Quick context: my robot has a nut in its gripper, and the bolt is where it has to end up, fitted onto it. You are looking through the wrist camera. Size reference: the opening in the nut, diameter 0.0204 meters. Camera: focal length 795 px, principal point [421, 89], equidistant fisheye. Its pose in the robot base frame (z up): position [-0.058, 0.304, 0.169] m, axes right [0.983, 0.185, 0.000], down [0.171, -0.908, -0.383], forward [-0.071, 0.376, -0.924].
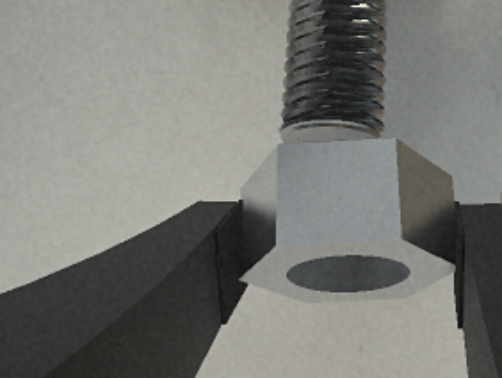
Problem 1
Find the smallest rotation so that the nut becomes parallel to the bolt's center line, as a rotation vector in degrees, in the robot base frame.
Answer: [8, 1, -4]
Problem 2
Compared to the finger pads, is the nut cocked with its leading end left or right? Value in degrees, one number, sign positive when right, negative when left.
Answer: -4
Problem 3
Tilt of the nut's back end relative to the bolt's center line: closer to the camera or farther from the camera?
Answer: closer
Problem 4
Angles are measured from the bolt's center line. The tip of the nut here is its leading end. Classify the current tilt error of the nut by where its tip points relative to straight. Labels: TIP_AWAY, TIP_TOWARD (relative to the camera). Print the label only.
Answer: TIP_AWAY
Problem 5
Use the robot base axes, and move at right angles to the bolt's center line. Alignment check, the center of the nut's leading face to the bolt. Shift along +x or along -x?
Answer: -x
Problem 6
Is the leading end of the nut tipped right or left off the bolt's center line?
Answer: left
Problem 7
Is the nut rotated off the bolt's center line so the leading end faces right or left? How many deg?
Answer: left, 3°
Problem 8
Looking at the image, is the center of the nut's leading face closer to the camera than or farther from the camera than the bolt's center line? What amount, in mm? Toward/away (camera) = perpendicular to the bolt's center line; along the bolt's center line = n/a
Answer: closer, 7.5 mm
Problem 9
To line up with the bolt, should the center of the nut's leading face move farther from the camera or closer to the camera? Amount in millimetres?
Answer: farther, 7.5 mm
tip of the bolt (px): [331, 143]
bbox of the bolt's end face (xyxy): [283, 126, 380, 157]
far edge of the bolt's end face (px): [331, 157]
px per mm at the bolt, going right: 5.4
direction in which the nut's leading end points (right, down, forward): [-0.07, -0.86, 0.51]
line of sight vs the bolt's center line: 72°
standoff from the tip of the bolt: 9.4 mm
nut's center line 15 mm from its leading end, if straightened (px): [343, 266]
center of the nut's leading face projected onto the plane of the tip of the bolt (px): [347, 130]
